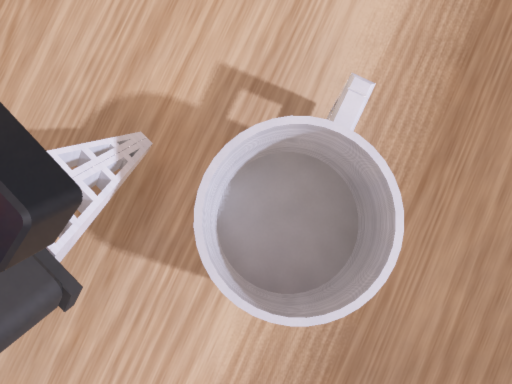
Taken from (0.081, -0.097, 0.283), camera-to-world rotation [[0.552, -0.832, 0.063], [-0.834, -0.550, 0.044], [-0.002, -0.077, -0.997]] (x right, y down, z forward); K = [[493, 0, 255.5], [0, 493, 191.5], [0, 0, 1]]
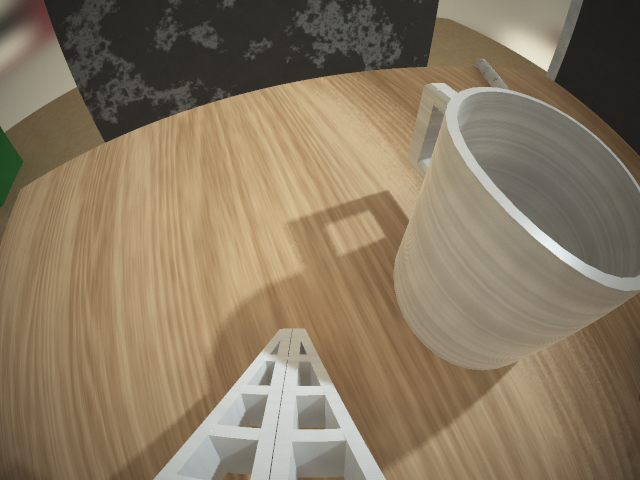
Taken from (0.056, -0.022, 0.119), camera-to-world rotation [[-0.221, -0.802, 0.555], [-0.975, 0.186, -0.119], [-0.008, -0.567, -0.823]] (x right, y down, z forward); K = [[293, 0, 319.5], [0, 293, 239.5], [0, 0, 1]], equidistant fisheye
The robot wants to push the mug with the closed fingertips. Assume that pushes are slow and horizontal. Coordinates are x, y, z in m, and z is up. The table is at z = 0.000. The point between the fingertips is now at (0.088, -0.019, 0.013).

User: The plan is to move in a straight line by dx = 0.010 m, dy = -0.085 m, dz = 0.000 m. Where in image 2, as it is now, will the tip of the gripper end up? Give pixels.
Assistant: (475, 265)

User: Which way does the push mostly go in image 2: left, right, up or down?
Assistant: right

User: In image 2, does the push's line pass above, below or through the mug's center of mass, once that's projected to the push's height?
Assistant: Through it

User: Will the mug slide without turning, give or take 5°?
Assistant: Yes.
